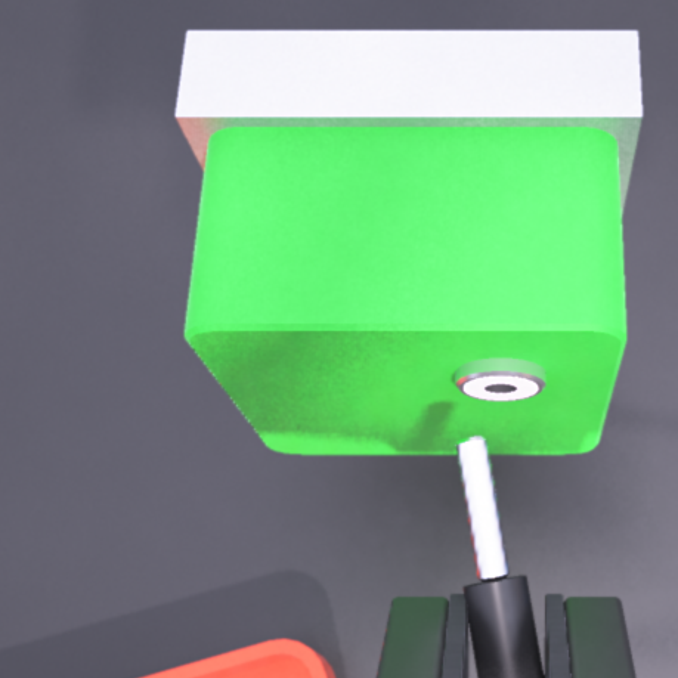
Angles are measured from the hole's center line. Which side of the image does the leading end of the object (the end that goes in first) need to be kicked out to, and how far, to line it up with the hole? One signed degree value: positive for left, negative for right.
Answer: -10°
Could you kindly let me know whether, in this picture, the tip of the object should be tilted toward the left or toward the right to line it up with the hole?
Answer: The tip should be tilted toward the right.
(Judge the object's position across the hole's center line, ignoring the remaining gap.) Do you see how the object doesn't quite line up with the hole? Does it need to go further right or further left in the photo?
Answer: It needs to go further right.
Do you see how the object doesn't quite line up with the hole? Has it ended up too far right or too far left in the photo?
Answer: It's ended up too far left.
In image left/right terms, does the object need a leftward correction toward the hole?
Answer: No
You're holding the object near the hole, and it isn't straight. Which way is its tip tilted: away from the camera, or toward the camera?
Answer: toward
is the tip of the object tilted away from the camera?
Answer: no
